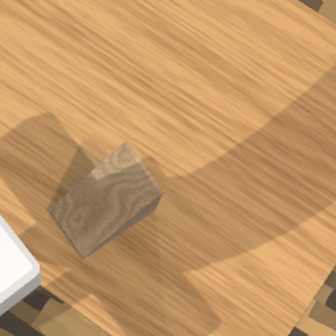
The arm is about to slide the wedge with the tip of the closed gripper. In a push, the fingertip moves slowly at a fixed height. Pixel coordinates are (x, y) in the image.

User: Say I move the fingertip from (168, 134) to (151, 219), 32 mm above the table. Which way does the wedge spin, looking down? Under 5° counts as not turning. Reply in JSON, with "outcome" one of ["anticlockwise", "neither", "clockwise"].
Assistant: {"outcome": "clockwise"}
